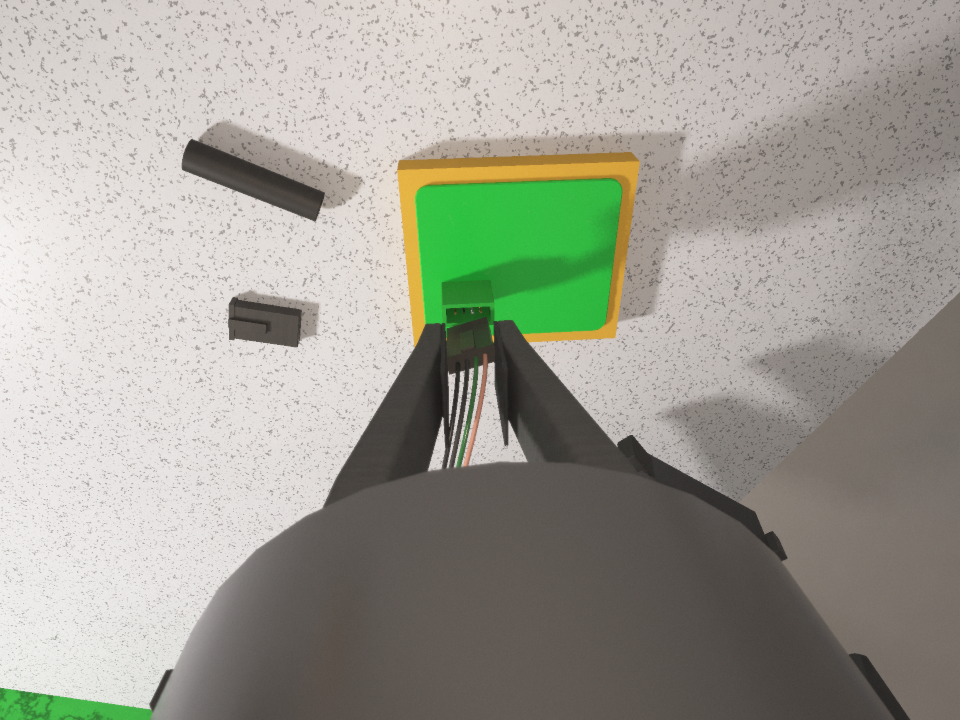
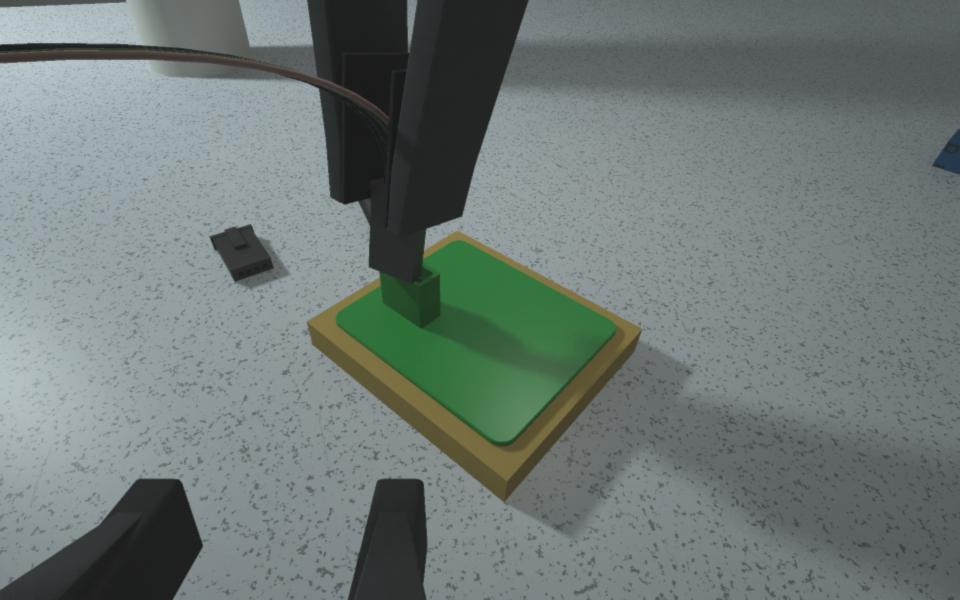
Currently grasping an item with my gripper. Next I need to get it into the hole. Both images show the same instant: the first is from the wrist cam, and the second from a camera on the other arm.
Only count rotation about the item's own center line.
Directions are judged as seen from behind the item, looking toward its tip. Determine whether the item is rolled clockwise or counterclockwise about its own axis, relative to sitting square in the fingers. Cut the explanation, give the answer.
Counterclockwise
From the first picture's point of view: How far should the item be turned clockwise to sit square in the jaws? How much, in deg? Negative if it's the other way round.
+15
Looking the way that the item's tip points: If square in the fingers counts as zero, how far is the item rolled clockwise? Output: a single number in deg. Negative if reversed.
-15
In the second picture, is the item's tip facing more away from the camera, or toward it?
Away
